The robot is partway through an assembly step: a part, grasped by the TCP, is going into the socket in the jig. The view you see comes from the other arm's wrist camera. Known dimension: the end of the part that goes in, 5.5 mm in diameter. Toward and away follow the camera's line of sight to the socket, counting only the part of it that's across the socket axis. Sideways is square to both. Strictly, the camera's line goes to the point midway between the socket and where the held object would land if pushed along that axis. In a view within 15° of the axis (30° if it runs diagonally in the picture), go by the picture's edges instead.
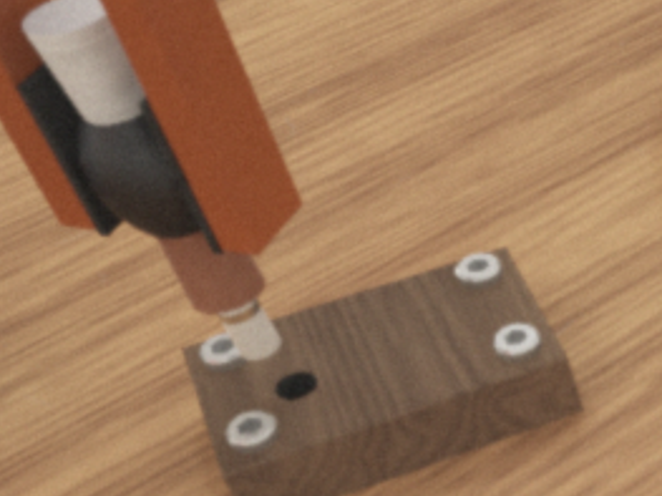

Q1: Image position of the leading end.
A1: (261, 347)
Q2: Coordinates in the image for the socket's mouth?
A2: (296, 385)
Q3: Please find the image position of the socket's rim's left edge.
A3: (275, 393)
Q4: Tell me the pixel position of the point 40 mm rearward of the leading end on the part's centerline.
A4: (109, 85)
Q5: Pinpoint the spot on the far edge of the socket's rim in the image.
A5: (290, 373)
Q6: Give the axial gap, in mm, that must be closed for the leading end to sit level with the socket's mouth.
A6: 7.3 mm
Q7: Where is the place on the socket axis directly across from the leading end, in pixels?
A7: (277, 346)
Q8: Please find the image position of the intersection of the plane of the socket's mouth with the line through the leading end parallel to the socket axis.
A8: (280, 386)
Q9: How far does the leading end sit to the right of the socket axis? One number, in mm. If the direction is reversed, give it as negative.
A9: -1.9
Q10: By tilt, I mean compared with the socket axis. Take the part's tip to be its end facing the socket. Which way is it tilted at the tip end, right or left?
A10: right
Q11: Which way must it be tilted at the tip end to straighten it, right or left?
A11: left
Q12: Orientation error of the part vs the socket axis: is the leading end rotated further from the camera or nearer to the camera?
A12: Nearer
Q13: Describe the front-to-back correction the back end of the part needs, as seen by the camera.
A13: Leaning toward the camera
